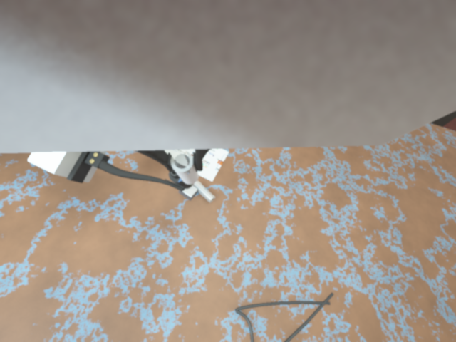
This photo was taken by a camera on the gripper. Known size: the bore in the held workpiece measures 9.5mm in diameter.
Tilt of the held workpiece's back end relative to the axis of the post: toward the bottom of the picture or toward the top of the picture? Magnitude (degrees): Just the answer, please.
up, 4°

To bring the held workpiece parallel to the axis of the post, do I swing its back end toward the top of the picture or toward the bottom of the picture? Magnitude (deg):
down, 4°

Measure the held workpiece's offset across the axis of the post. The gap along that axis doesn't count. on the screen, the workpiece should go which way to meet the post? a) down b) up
b

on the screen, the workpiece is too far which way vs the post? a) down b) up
a
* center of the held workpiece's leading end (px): (190, 175)
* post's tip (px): (174, 172)
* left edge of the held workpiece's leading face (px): (181, 175)
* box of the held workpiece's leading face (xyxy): [181, 167, 198, 184]
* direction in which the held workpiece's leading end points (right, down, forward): [-0.05, 0.23, 0.97]

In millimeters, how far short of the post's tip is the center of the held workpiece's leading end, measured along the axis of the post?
Can't tell exactly from nearly end-on: probably 18 to 40 mm. A look from the side would settle it.
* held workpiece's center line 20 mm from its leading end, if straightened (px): (186, 171)
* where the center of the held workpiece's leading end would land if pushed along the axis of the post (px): (194, 181)
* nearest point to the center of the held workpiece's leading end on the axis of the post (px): (166, 165)
